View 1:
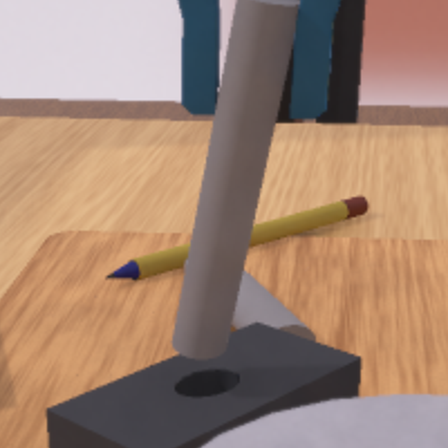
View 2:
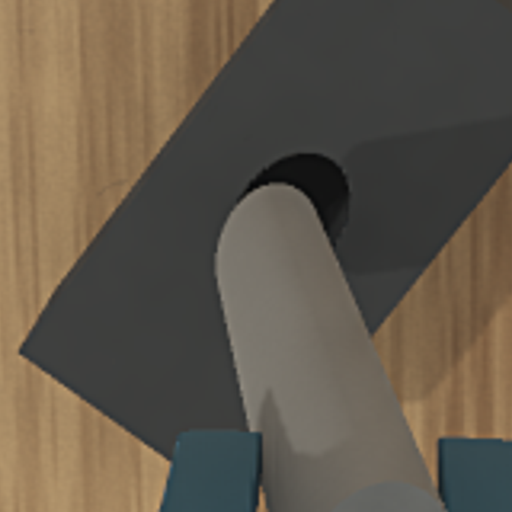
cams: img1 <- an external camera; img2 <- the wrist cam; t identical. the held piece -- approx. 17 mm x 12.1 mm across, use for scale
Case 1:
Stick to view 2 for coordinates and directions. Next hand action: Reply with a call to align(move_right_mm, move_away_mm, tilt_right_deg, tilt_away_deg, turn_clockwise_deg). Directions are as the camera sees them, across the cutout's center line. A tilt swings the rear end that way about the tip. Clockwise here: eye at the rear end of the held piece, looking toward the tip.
align(1.4, -1.7, -11, 2, 25)
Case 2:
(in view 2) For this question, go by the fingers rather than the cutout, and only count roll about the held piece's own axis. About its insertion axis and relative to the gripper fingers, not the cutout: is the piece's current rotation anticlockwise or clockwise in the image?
clockwise
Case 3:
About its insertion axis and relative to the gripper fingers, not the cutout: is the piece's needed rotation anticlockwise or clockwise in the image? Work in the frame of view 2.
anticlockwise
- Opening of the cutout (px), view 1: [207, 382]
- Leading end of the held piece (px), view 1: [199, 343]
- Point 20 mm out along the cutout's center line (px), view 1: [208, 300]
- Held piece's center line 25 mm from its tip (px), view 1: [221, 238]
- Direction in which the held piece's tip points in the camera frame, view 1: [-0.16, 0.84, 0.52]
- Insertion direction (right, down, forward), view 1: [0.02, 0.87, 0.49]
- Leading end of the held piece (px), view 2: [269, 254]
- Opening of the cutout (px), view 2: [290, 216]
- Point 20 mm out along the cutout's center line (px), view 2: [277, 272]
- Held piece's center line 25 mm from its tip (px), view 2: [295, 336]
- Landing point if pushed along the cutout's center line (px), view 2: [275, 227]
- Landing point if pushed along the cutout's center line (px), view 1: [199, 384]
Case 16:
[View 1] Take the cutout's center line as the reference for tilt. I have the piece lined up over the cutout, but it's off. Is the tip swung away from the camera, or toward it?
Away from the camera.
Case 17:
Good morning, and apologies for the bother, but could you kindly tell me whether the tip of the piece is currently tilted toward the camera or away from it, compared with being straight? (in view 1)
Away
